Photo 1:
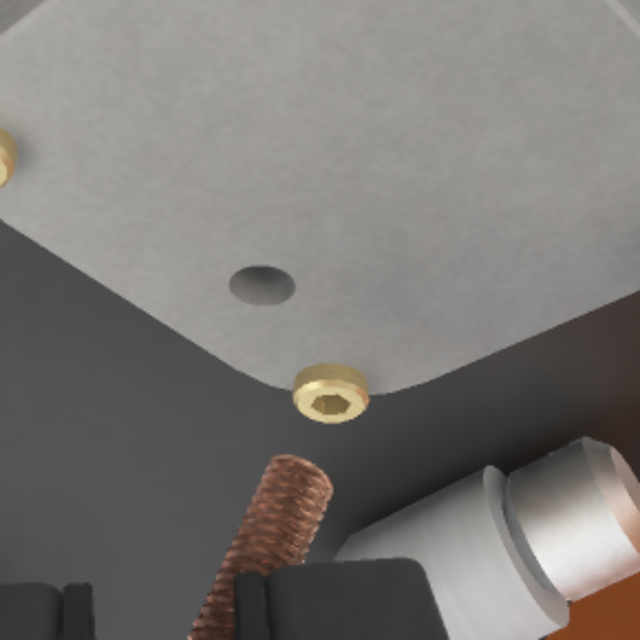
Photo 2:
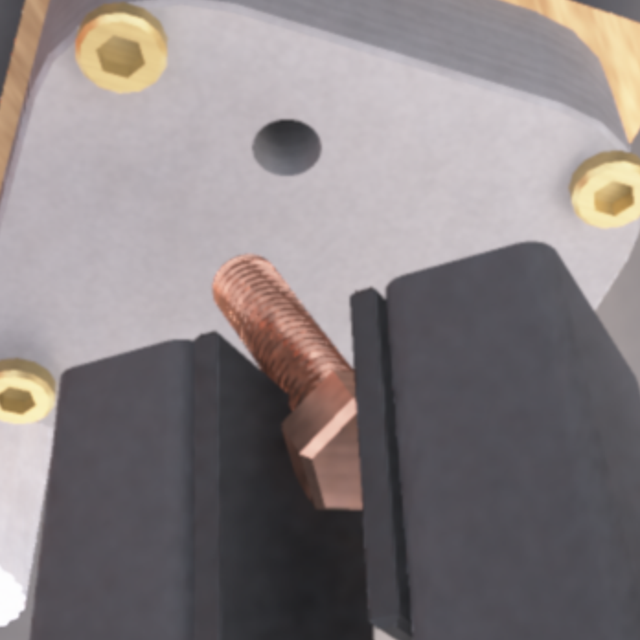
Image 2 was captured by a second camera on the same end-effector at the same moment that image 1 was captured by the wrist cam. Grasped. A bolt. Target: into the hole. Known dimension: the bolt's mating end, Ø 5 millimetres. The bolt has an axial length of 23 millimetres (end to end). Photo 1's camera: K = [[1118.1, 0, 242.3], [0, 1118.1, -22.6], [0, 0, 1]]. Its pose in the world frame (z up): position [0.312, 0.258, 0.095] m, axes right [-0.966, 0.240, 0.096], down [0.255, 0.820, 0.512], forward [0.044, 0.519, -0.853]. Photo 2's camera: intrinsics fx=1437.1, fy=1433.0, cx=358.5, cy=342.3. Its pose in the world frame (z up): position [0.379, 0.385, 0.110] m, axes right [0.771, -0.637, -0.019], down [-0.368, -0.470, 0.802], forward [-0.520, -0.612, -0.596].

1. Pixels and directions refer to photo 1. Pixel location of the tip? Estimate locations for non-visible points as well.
(302, 474)
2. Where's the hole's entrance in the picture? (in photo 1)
(262, 286)
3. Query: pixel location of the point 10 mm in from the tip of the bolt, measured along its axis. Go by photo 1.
(242, 609)
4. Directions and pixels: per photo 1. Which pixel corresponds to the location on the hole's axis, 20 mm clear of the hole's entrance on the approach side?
(251, 533)
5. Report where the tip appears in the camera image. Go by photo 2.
(243, 283)
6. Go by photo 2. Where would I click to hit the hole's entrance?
(287, 148)
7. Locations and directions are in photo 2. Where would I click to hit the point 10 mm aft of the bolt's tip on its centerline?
(293, 352)
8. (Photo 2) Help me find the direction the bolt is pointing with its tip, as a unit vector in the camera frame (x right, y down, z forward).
[-0.39, -0.49, 0.78]
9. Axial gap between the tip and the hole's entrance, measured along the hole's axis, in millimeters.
15.4 mm
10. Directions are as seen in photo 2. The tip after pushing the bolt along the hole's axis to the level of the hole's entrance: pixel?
(244, 158)
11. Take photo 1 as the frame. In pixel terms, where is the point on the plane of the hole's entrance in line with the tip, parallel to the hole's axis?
(303, 293)
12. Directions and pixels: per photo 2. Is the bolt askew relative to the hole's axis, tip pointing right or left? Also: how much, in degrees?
20° left
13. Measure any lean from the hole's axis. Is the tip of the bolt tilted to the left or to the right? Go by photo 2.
The tip is tilted to the left.
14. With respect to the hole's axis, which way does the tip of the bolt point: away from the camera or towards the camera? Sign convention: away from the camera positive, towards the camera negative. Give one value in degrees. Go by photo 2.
+11
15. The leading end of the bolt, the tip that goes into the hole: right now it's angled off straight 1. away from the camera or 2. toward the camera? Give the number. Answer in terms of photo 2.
1
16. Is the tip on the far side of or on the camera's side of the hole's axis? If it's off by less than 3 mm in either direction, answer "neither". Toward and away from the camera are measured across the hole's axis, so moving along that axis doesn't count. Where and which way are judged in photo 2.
neither
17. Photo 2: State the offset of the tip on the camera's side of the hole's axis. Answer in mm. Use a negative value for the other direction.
-1.0
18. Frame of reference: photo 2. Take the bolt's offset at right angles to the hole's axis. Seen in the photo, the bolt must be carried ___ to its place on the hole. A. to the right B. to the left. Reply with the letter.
A
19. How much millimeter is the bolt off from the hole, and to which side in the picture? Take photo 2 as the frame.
3.3 mm to the left
